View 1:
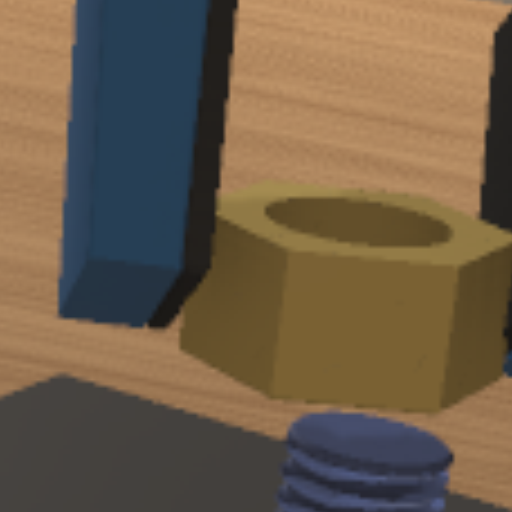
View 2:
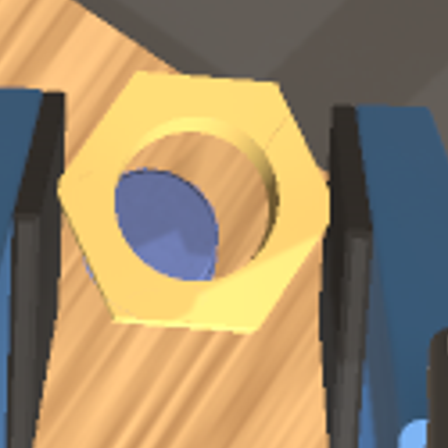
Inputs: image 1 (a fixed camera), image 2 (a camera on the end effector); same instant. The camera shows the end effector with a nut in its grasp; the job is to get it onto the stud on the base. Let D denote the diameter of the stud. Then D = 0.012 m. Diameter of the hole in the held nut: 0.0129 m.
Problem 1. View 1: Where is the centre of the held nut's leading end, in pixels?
[340, 366]

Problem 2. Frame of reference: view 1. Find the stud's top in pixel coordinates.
[371, 437]

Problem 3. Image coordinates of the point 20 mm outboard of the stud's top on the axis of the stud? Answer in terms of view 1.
[421, 158]

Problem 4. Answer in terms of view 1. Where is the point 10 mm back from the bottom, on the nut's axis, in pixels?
[358, 224]

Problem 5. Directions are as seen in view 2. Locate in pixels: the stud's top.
[149, 237]

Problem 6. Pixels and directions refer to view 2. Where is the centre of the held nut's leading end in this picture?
[190, 209]

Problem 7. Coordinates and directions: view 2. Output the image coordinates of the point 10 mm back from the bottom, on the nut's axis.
[196, 198]

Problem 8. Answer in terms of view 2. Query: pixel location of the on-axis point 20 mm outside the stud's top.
[145, 216]

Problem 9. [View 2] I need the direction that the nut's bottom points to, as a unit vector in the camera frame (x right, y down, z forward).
[-0.06, 0.25, 0.97]

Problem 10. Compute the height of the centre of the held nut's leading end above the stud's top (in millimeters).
5 mm

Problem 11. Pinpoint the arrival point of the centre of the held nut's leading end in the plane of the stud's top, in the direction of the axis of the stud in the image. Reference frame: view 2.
[190, 215]

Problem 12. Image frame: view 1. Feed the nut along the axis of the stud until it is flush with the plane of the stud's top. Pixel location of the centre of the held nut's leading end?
[327, 441]

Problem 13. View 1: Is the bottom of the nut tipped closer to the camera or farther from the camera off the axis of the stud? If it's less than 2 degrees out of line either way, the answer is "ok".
ok

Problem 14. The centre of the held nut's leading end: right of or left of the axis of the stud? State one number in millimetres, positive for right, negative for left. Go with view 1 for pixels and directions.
-3

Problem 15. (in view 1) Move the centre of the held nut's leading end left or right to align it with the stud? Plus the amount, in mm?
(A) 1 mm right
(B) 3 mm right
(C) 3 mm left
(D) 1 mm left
B

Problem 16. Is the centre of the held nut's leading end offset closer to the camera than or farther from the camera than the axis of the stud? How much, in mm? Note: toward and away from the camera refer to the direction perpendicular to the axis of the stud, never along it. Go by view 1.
Closer, 3 mm

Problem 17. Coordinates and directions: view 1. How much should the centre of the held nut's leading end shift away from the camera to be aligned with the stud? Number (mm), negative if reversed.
3

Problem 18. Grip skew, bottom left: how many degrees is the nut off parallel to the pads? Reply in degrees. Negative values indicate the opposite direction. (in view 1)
-2

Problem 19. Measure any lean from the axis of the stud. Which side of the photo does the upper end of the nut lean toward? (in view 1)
The left.

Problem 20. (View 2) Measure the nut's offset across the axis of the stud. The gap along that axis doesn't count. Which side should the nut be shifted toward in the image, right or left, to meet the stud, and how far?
Left, 3 mm
